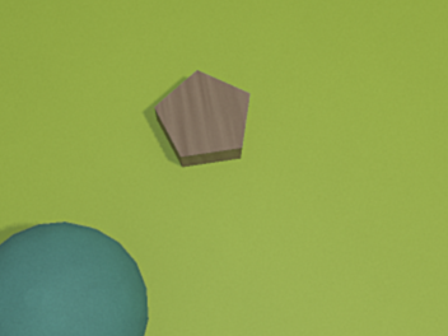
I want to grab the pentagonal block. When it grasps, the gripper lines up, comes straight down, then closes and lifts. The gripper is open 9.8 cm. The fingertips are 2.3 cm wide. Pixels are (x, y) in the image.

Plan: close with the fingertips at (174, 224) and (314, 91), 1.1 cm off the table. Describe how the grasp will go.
It slips out as the fingers close.
